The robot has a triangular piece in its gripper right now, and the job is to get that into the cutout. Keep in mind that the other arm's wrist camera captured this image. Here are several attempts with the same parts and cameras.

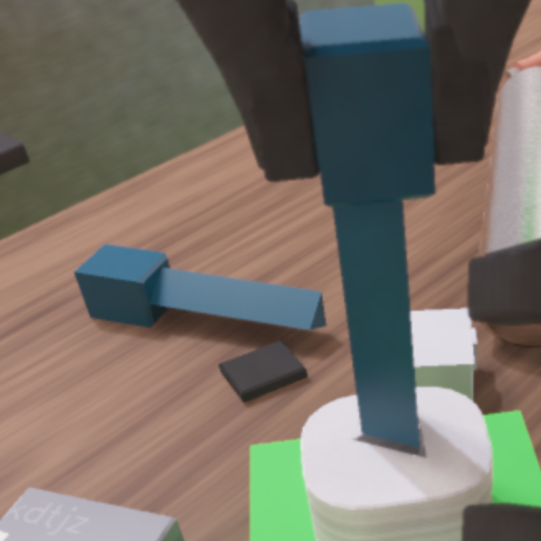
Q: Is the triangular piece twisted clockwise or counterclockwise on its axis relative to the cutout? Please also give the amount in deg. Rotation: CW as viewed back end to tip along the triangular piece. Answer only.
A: 0°

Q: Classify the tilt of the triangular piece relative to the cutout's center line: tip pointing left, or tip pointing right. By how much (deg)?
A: 0°
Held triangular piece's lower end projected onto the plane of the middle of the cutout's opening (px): (398, 433)

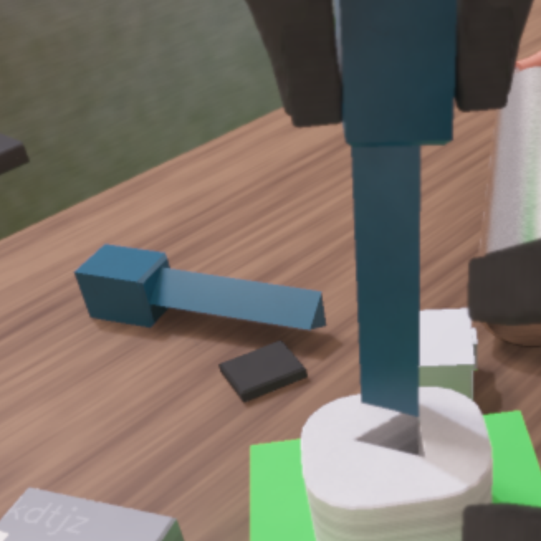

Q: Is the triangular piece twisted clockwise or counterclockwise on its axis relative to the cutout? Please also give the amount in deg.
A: Clockwise, 1°

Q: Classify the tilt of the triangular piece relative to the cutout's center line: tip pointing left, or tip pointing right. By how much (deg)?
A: Left, 4°
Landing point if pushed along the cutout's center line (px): (399, 419)

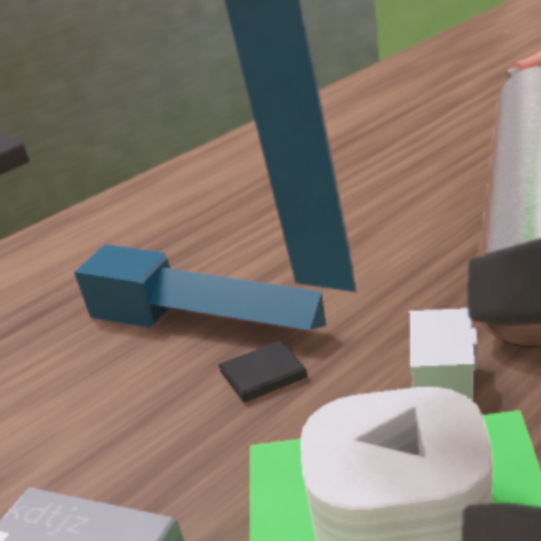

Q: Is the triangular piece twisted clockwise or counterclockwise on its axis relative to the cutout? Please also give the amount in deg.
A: 0°

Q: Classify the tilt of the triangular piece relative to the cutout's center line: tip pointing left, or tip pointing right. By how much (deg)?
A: Right, 4°
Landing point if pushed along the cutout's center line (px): (351, 403)

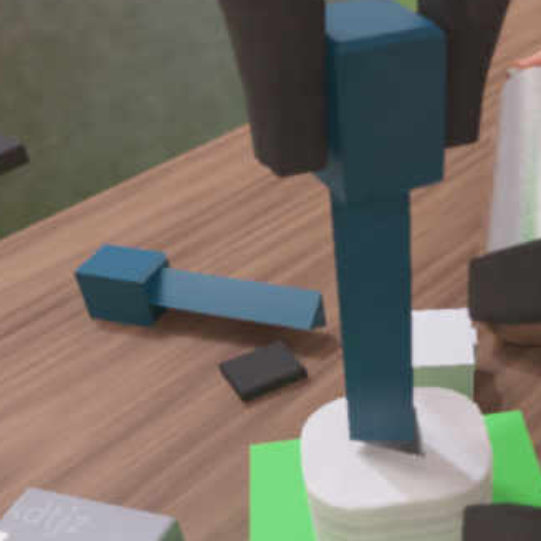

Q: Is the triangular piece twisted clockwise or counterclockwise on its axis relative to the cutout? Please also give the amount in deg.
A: Counterclockwise, 22°

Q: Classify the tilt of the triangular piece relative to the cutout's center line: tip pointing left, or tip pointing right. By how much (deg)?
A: Left, 2°
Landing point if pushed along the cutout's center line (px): (383, 436)

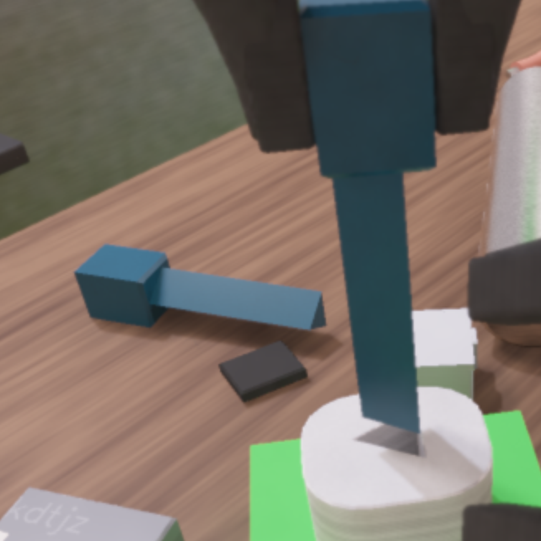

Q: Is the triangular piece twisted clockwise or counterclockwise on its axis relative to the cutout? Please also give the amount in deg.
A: Clockwise, 3°

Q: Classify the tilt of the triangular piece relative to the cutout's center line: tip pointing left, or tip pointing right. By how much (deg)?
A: 0°
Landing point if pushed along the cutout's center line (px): (401, 439)

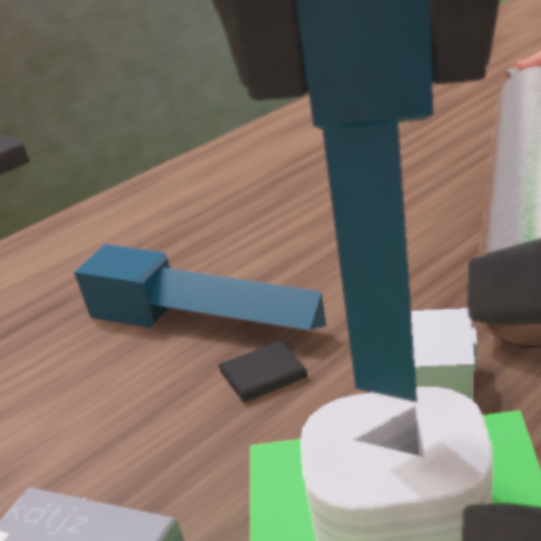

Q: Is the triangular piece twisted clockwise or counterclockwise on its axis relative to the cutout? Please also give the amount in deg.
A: 0°

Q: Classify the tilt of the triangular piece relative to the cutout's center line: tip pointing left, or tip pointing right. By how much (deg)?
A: 0°
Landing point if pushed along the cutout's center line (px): (399, 440)

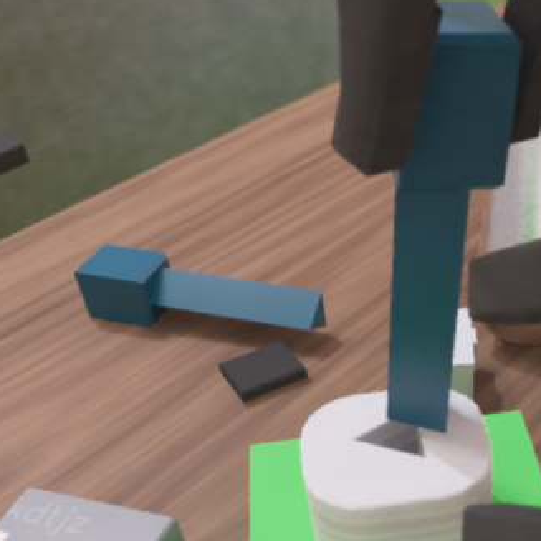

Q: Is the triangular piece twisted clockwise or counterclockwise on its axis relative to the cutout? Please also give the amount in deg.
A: Counterclockwise, 4°

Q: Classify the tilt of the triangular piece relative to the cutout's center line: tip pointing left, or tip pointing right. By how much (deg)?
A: Left, 6°
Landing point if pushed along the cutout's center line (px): (421, 417)

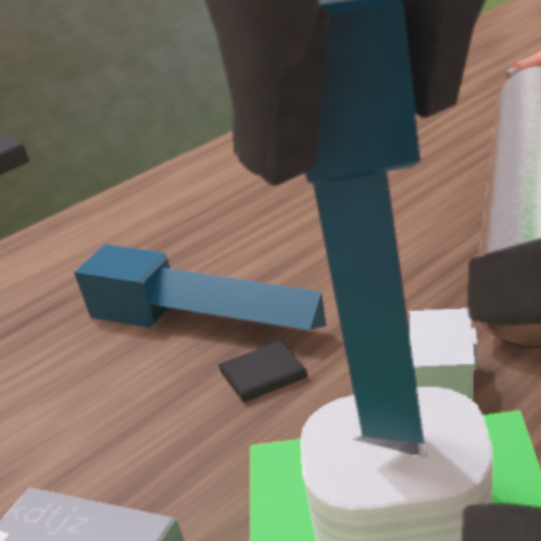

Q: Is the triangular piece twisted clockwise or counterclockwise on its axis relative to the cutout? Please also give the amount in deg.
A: Counterclockwise, 5°

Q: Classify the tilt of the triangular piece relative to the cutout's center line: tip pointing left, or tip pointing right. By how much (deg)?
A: Right, 3°
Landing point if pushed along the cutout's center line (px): (401, 451)
